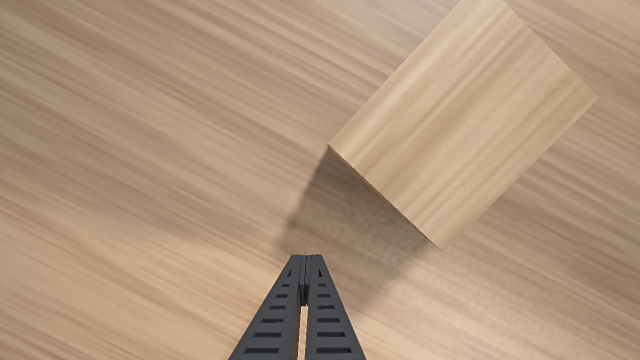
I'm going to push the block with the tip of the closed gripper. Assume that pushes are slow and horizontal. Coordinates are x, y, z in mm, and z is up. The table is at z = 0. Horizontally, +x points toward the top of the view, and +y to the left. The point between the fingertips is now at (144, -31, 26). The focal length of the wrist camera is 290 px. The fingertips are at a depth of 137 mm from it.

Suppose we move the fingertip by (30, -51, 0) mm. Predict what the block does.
It slides, and turns counterclockwise by about 15° (seen from above).

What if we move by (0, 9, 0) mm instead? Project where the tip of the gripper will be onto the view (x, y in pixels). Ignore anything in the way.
(287, 265)
